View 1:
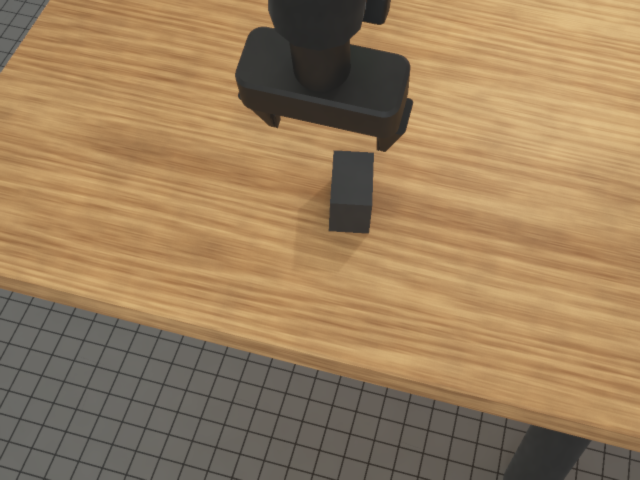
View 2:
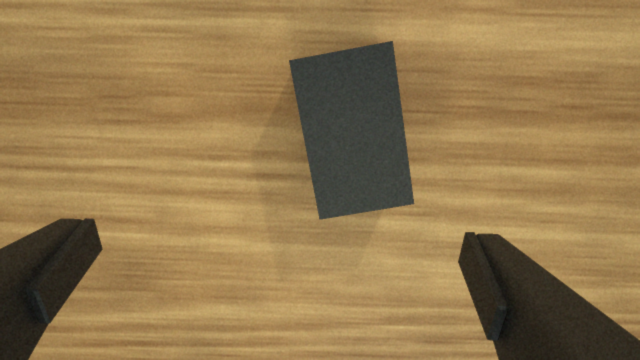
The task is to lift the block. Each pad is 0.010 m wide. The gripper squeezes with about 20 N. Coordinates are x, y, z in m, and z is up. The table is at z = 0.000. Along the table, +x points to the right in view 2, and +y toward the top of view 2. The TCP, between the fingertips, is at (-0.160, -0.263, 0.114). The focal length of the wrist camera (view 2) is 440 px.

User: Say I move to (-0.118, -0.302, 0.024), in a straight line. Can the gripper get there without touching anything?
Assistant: Yes
